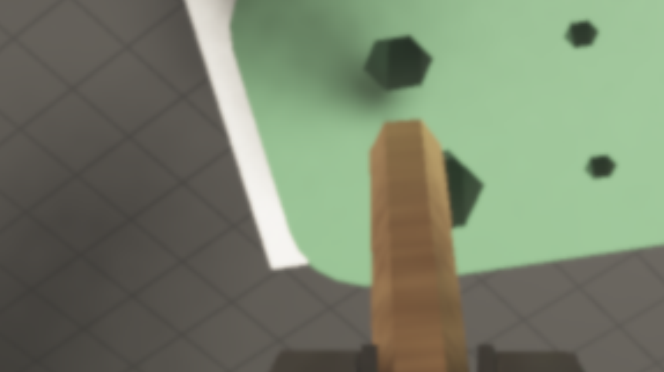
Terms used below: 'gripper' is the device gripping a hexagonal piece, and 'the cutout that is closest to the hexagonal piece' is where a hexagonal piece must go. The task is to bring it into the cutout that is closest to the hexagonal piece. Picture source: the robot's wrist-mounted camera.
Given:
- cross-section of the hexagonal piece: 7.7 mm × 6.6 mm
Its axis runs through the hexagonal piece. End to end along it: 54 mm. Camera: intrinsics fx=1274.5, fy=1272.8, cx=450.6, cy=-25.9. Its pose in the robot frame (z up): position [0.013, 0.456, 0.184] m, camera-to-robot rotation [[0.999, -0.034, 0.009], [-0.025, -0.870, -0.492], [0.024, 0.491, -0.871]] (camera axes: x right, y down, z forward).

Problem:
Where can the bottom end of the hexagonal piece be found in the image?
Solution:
x=405, y=146

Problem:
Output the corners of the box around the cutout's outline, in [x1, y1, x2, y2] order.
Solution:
[364, 35, 432, 90]

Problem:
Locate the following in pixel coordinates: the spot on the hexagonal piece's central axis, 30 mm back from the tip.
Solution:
x=416, y=315

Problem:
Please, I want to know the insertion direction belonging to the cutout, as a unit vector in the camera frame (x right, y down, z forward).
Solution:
[-0.02, -0.49, 0.87]

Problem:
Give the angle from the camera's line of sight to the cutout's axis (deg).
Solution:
33°

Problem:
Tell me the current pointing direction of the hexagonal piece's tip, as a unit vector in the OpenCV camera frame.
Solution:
[-0.07, -0.35, 0.93]

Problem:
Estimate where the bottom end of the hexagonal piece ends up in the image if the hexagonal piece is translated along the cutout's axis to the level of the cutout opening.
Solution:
x=405, y=92

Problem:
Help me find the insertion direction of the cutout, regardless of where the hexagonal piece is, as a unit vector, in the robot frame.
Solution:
[0.00, 0.00, -1.00]

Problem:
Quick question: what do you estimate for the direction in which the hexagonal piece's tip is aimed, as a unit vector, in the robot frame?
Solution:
[-0.05, -0.15, -0.99]

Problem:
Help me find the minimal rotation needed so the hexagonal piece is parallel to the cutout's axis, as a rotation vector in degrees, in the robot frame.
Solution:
[9, -3, 0]

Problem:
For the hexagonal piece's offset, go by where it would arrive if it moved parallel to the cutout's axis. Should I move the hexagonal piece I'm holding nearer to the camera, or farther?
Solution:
I should move it nearer.

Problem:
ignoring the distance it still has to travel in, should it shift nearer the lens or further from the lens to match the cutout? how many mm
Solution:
nearer the lens, 3.9 mm

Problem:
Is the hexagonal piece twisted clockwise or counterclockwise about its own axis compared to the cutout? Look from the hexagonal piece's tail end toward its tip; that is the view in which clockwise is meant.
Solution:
Clockwise

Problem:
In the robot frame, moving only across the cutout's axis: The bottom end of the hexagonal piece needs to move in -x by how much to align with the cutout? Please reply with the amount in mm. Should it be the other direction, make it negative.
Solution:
0.7

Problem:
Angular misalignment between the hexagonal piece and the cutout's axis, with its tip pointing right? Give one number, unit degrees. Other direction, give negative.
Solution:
-2

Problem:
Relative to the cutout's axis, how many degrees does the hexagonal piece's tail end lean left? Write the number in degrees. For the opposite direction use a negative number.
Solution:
-2

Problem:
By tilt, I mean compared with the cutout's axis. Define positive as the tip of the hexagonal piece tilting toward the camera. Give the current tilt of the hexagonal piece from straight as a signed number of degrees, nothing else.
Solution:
-9

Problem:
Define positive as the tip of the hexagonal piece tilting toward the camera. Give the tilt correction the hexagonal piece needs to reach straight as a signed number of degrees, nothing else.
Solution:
9

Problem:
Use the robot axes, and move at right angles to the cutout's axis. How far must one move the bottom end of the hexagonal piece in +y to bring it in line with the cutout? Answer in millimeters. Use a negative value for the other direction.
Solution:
4.0
